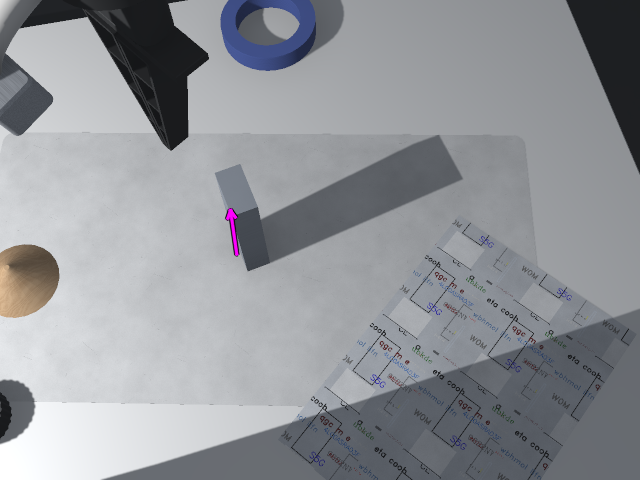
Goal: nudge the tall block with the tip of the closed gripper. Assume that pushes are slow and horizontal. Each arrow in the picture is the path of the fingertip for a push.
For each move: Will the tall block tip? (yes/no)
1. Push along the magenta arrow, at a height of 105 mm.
yes
